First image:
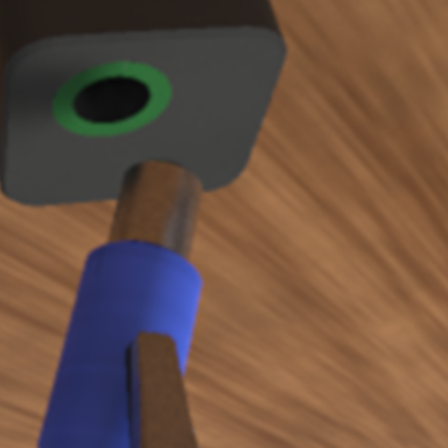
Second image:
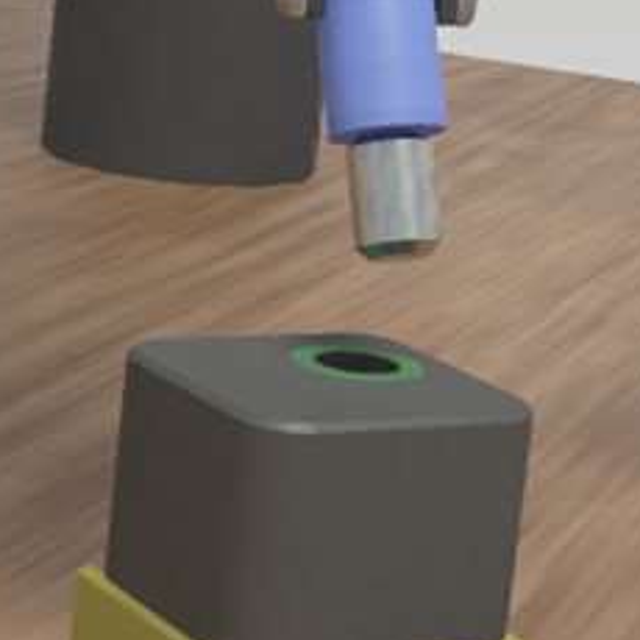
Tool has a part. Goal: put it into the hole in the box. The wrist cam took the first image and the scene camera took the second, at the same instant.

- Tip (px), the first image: (165, 176)
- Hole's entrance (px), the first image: (111, 100)
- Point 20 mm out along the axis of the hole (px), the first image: (142, 235)
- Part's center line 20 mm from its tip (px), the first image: (132, 320)
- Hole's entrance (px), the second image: (356, 363)
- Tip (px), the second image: (399, 258)
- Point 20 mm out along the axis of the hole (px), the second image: (377, 189)
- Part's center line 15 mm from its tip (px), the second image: (386, 125)
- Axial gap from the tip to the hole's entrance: 13 mm
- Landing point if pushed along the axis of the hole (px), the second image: (386, 371)
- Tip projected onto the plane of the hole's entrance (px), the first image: (144, 91)
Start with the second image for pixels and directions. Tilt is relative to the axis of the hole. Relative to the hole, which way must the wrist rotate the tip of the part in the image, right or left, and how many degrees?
Left, 12.3 degrees
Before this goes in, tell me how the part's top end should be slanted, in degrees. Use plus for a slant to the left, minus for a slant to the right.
-12.3°
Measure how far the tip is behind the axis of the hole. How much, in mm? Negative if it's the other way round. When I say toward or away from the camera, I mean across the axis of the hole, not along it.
-2
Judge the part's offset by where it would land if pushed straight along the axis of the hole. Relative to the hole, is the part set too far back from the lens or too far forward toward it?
Too far forward toward the lens, 2 mm.
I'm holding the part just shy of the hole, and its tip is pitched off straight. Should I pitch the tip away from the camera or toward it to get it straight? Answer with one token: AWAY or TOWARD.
AWAY
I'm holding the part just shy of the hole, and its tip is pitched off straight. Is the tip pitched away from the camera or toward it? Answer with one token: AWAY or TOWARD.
TOWARD
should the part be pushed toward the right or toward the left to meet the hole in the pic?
toward the left
